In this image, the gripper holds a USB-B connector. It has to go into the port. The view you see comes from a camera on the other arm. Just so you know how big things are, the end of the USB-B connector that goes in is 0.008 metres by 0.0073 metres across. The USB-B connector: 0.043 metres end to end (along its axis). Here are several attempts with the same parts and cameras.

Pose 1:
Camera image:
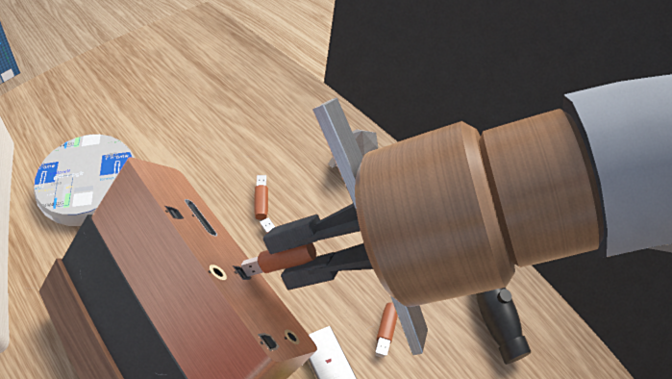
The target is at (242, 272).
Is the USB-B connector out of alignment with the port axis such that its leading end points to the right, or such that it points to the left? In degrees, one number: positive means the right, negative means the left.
-27
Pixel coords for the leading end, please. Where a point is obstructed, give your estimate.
(246, 267)
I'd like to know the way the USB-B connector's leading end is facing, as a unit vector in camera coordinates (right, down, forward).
[-0.82, 0.22, 0.53]
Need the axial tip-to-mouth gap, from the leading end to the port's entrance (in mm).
2.8 mm

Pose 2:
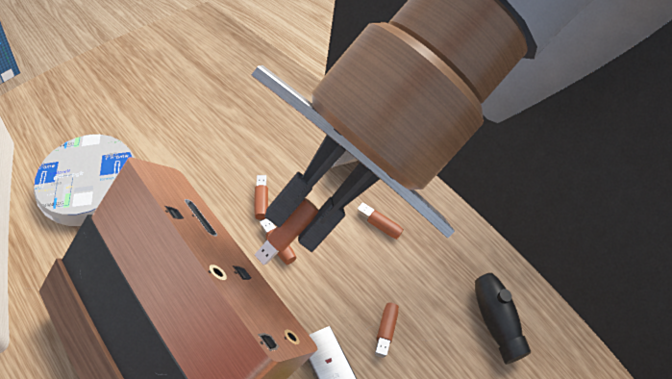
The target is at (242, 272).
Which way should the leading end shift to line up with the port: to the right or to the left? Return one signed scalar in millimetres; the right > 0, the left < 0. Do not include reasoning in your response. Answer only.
-3.0
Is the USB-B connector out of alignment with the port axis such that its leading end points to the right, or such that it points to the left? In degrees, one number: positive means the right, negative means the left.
-1
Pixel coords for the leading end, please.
(261, 259)
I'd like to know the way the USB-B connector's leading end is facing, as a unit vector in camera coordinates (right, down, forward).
[-0.64, 0.69, 0.33]
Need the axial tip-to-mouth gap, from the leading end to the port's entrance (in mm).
11.1 mm

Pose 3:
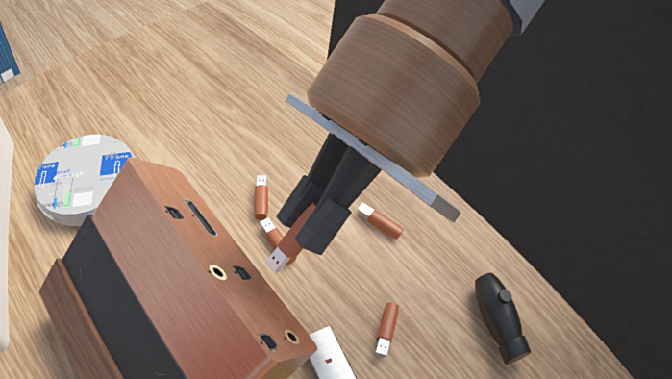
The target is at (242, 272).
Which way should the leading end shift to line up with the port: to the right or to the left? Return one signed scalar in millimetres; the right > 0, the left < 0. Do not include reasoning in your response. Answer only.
-10.7
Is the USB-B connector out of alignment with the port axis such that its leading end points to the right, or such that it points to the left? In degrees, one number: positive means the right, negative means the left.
2
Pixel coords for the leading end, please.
(272, 267)
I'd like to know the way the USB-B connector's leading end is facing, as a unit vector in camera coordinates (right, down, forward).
[-0.59, 0.73, 0.35]
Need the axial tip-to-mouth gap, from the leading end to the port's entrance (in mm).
14.1 mm

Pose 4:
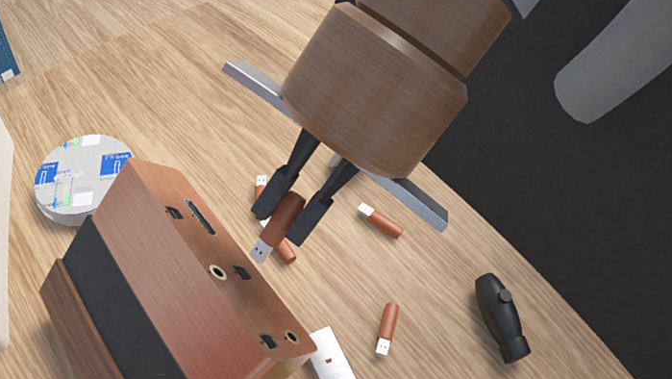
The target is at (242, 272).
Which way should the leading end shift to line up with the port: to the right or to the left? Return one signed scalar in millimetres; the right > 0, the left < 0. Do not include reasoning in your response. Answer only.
-1.0
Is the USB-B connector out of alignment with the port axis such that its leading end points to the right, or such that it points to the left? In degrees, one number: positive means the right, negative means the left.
7
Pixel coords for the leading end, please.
(257, 259)
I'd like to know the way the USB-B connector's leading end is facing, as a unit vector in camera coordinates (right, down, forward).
[-0.52, 0.79, 0.33]
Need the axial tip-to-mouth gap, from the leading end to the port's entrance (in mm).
11.1 mm

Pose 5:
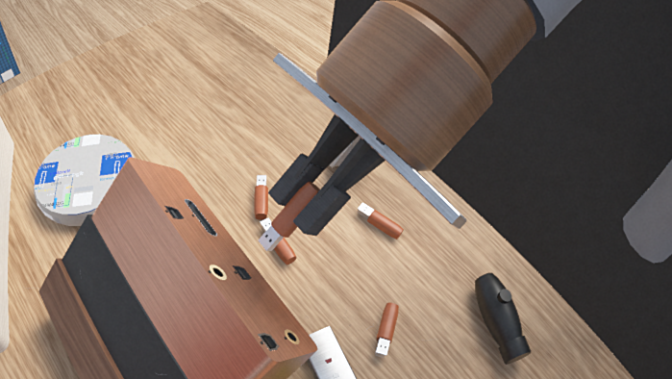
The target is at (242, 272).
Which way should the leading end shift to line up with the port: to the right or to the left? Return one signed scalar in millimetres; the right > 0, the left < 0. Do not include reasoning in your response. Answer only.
0.0
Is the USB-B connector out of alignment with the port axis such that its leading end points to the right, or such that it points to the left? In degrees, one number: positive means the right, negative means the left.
0
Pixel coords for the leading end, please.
(265, 246)
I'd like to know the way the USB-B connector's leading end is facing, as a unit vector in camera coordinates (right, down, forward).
[-0.62, 0.70, 0.37]
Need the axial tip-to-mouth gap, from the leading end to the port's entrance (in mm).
20.9 mm

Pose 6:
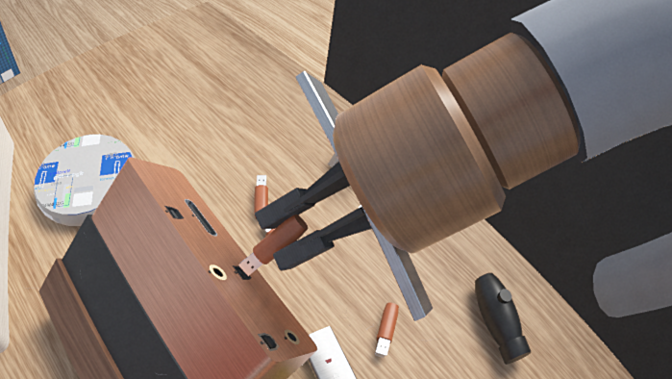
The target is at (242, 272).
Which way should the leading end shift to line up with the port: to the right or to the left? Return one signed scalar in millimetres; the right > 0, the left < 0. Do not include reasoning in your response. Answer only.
0.7
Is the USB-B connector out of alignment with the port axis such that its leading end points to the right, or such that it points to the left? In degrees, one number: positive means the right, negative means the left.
-9
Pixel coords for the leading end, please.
(245, 268)
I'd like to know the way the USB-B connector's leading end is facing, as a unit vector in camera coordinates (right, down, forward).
[-0.71, 0.57, 0.42]
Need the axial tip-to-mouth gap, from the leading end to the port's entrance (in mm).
3.7 mm

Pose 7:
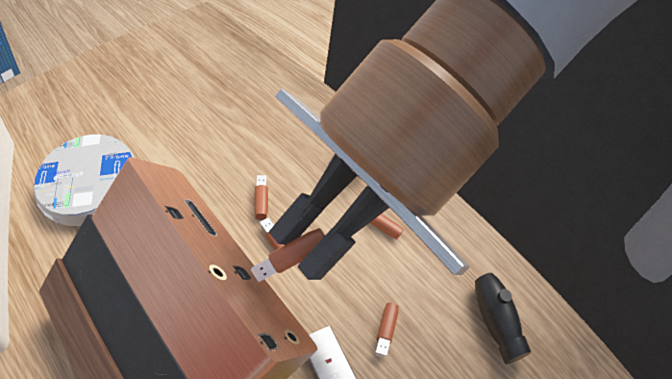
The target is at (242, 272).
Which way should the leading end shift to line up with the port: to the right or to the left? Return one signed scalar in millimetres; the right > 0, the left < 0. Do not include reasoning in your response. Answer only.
-5.7
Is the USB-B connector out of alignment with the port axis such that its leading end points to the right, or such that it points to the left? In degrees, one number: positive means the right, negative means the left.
-19
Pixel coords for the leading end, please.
(255, 273)
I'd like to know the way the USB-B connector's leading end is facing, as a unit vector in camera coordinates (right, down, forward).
[-0.84, 0.46, 0.28]
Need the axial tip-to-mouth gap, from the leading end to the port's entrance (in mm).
7.6 mm

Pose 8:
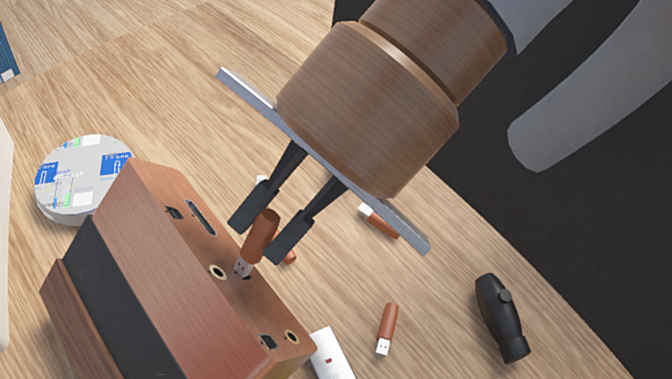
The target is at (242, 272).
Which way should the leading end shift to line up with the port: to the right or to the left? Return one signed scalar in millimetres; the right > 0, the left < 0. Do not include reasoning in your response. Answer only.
0.8
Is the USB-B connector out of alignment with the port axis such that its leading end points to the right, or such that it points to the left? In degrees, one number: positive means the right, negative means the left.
10
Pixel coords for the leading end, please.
(242, 271)
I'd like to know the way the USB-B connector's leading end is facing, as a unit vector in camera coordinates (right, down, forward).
[-0.38, 0.66, 0.65]
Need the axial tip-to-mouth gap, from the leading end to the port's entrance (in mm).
1.5 mm
